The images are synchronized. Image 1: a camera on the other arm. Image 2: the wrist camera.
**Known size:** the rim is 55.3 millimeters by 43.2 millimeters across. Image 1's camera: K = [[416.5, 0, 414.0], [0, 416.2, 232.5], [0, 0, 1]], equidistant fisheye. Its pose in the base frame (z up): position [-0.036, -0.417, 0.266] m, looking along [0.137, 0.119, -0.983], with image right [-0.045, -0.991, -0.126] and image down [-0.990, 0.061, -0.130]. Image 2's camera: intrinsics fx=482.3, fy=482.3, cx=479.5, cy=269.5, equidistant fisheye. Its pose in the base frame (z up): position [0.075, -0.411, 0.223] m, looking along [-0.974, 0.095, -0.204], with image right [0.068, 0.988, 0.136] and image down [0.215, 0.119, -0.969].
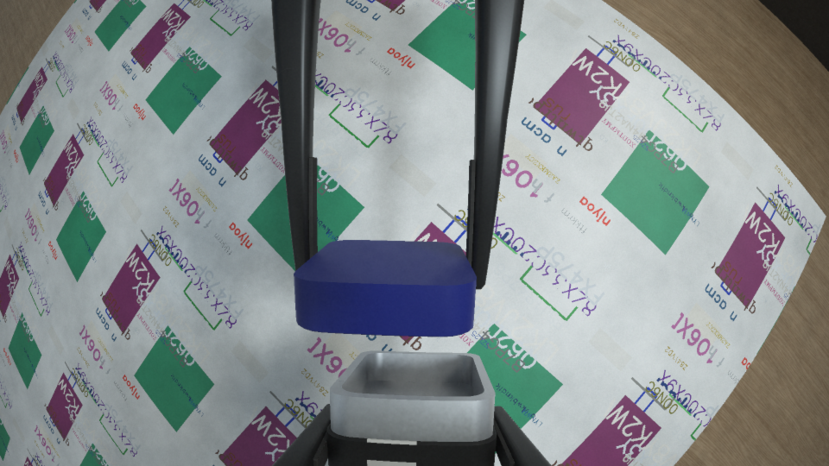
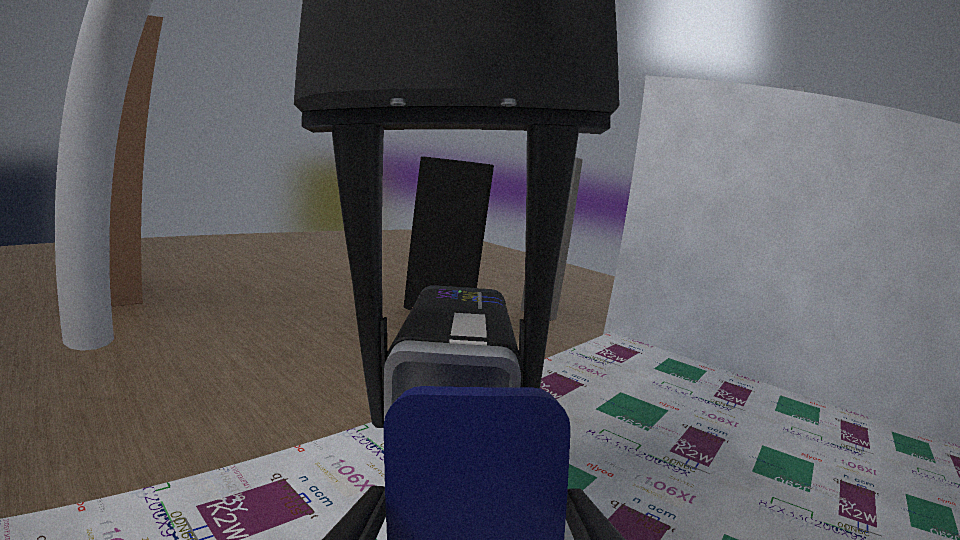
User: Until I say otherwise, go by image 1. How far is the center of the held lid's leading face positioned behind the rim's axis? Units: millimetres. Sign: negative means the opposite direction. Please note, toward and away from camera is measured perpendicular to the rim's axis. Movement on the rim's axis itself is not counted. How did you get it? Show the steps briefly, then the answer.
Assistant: Image 1: leading end at (389, 298), rim at (416, 371)
Image 2: leading end at (476, 486), rim at (449, 433)
Let g be the gap along the axis, d the offset away from image 1's camera, and s the offset to the right in image 1
s ≈ -8.7 mm
In image 1 it looks 22.8 mm out along the axis: 0.97 g + 0.26 d + 0.01 s = 22.8
In image 2 it looks 15.1 mm out along the axis: 0.47 g + 0.87 d + 0.12 s = 15.1
Solving: g = 21.8 mm, d = 6.8 mm
=> 6.8
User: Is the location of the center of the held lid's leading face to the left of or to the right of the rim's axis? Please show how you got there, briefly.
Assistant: Leading end at (389, 298), rim at (416, 371)
Gap along the axis ≈ 21.9 mm
Pushed straight on, it lands at (388, 365)
Its miss has a component of 27.5 px to the left
Scale that way ≈ 3.17 px/mm
Offset = 27.5 / 3.17 = 8.7 mm
=> left
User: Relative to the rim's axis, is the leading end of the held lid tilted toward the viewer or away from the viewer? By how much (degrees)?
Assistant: 13° away
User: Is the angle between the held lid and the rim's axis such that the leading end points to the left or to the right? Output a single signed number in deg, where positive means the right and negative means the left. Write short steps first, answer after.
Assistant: Leading end at (389, 298)
10 mm back along its center line: (389, 268)
If it were straight, that would be at (389, 267)
The difference has a component of 0.0 px to the right
At about 3.17 px/mm, that's 0.0 / 3.17 = 0.0 mm
Its back end leans asin(0.0 / 10) = 0° that way
=> 0
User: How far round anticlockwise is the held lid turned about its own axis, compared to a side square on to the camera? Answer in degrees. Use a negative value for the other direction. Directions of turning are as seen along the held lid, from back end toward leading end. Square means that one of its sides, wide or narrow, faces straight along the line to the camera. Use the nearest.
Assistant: -4
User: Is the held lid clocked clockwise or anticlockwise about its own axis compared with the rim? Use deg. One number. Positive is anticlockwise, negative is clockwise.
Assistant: 3
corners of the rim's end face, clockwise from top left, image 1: (363, 350), (478, 352), (498, 400), (323, 394)
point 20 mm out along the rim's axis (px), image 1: (417, 307)
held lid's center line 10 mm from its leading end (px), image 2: (476, 499)
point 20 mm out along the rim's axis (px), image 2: (445, 464)
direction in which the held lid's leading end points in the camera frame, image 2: [0.00, 0.08, 1.00]
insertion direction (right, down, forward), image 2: [-0.01, -0.15, 0.99]
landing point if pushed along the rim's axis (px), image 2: (476, 450)
